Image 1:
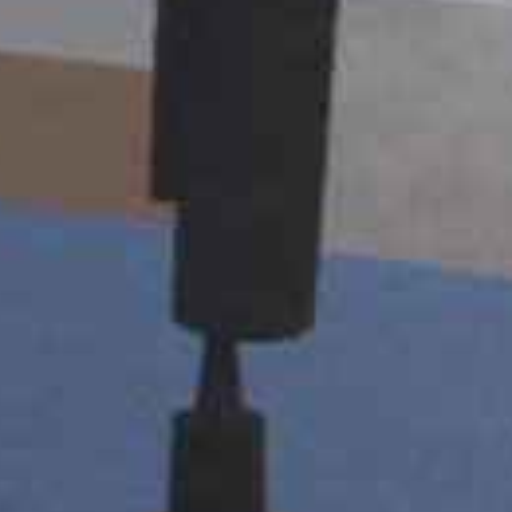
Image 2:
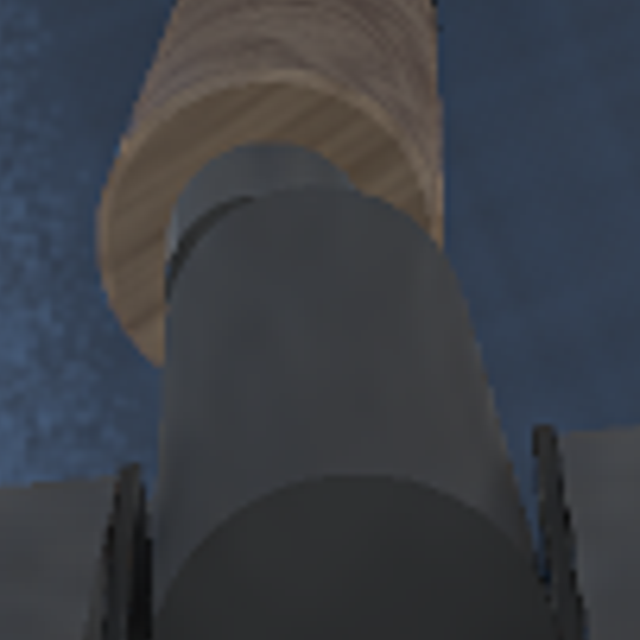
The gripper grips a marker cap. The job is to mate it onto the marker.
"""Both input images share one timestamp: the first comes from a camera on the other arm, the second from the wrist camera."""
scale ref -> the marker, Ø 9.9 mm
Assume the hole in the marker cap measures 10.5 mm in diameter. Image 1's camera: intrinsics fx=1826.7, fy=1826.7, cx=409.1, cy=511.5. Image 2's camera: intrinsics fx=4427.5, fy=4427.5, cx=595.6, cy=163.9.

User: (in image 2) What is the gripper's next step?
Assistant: Swing the marker cap's back end 2.5° left, pivoting on its leading end. Move the marker cap 3 mm left. Then guide it straight on.
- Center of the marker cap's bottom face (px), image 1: (242, 320)
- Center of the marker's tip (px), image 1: (220, 338)
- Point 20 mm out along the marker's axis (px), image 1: (225, 121)
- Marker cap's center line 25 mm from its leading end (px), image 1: (259, 43)
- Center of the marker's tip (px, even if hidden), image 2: (256, 326)
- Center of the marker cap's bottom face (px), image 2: (316, 332)
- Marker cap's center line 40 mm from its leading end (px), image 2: (343, 565)
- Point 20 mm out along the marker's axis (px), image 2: (238, 429)
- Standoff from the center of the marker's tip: 2 mm
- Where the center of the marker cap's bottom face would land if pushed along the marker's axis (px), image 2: (317, 322)
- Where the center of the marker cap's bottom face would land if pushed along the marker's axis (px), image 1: (241, 344)
